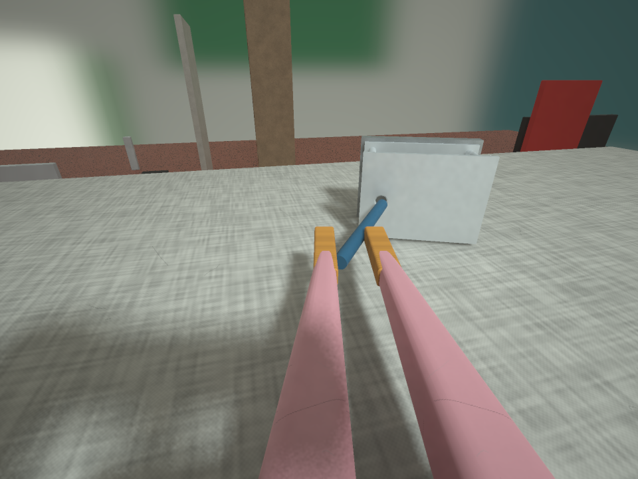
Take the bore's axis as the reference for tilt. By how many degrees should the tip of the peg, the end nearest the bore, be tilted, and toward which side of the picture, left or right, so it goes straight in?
15.0° to the left
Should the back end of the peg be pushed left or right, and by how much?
Right, 15.0°
